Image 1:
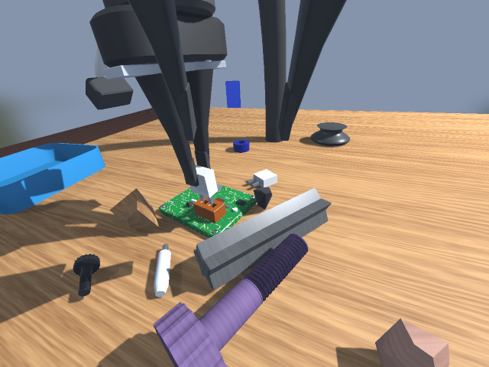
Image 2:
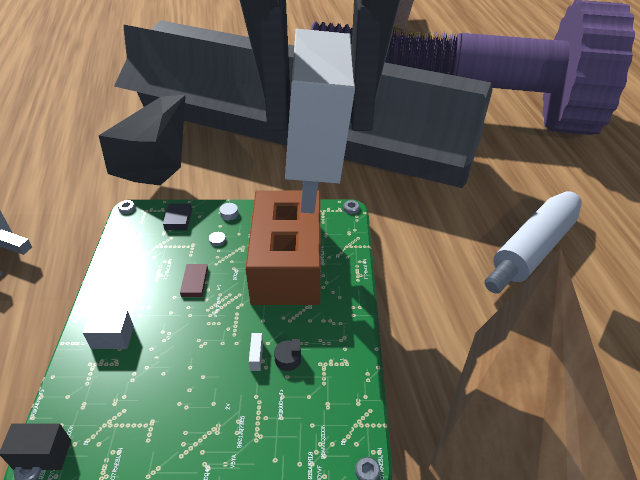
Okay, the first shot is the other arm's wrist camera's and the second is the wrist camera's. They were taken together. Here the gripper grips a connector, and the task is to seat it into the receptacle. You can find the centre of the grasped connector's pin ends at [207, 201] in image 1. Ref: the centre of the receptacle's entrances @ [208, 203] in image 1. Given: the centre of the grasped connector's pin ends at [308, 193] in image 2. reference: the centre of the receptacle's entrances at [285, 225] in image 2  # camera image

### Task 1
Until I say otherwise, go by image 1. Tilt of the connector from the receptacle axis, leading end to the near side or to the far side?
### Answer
far side

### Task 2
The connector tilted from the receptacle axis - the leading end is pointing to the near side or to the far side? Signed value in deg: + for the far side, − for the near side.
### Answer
4

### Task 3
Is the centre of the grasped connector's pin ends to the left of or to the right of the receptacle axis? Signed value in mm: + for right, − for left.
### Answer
-1.4

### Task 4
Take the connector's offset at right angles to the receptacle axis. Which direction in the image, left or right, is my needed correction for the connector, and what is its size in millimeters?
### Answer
Right, 1.4 mm

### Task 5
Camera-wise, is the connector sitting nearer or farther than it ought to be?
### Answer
nearer

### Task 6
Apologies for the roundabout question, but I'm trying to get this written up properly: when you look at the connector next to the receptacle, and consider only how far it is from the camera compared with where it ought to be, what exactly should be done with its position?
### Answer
Move it farther from the camera
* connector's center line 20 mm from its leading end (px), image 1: [203, 186]
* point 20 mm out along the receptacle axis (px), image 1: [206, 187]
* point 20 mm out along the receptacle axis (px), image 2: [281, 166]
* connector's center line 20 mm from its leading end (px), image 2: [315, 130]
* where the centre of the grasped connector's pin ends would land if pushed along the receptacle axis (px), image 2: [308, 214]
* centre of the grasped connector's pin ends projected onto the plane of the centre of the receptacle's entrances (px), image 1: [208, 207]
